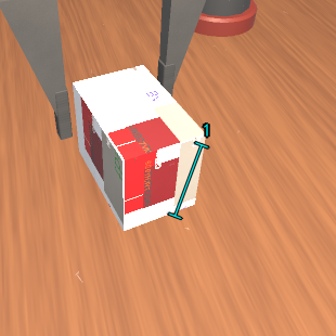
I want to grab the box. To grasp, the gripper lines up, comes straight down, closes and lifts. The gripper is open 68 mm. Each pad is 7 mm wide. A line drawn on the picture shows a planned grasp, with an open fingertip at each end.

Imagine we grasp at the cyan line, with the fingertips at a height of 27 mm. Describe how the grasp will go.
It slips out as the fingers close.
